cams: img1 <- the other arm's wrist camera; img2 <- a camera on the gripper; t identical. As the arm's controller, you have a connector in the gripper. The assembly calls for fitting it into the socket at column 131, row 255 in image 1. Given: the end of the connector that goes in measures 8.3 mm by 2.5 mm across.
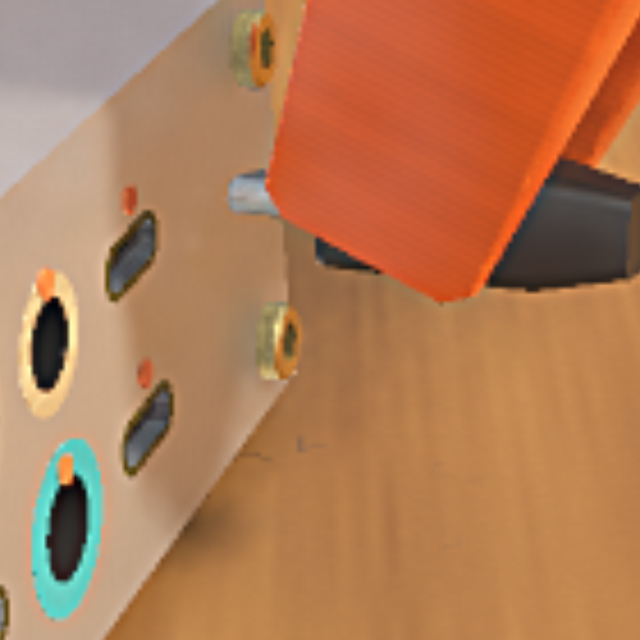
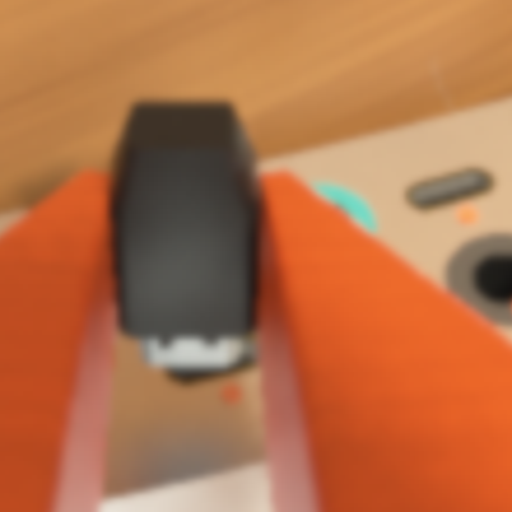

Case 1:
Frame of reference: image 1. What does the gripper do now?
Tilt the connector's back end 2.7° toward the top of the picture, pivoting on its leading end. Turn it 16.3° anticlockwise, as seen from its back end. Move the connector 5.1 mm toward the bottom of the picture and 1.8 mm toward the viewer. Then push it straight in.
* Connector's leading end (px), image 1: (245,189)
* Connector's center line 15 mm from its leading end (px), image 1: (452,212)
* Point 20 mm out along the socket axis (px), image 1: (404,275)
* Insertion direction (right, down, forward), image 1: [-0.93, 0.00, 0.37]
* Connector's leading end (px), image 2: (189,356)
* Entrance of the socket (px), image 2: (217,360)
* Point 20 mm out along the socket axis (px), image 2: (218,224)
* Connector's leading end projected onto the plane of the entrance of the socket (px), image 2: (190,402)
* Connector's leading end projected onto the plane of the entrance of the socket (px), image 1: (146,183)
